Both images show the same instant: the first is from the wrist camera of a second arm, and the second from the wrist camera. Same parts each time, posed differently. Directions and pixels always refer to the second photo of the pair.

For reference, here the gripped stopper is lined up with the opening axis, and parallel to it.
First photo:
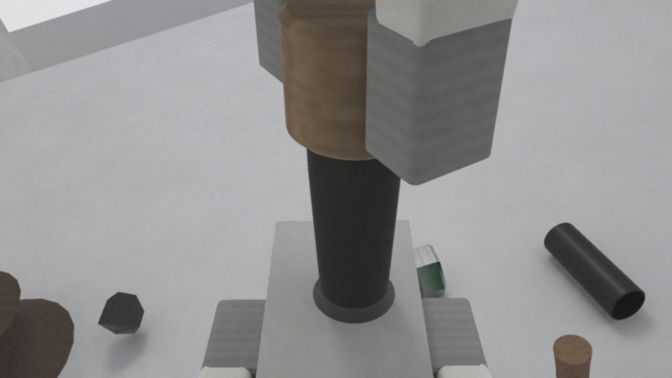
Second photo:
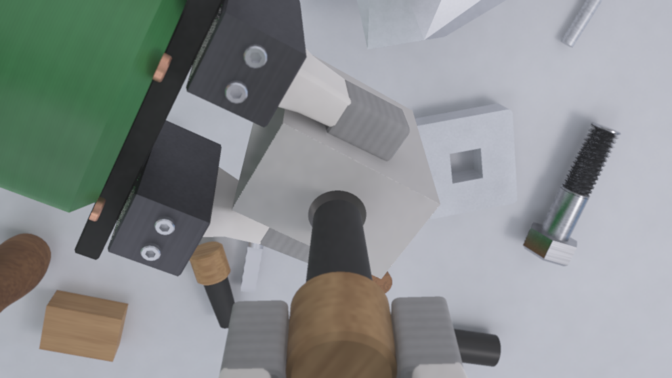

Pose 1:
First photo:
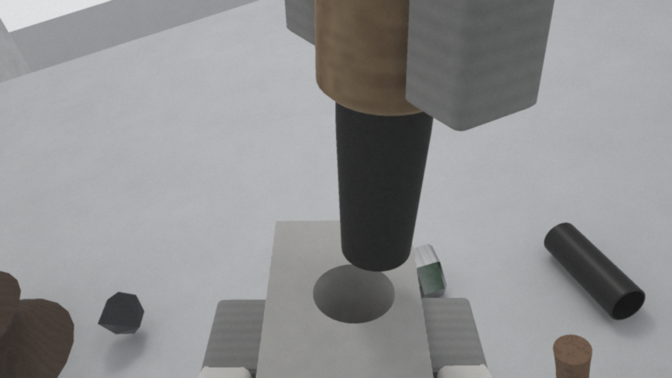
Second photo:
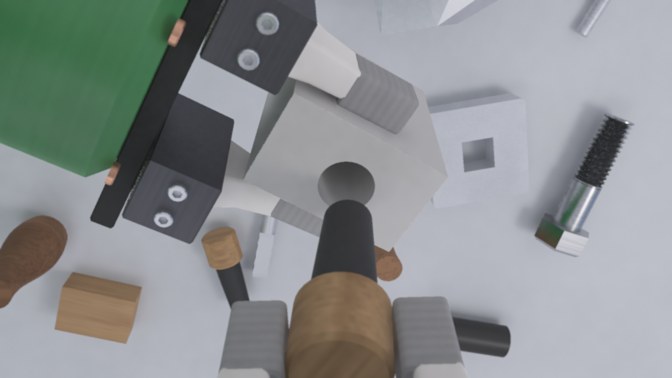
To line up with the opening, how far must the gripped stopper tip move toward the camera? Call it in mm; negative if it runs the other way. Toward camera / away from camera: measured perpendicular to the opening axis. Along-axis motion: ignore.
4
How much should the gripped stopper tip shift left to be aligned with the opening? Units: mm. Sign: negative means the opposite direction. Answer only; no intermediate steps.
0
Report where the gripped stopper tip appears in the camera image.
[347, 220]
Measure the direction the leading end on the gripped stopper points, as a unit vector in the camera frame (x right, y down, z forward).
[0.05, -0.52, 0.86]
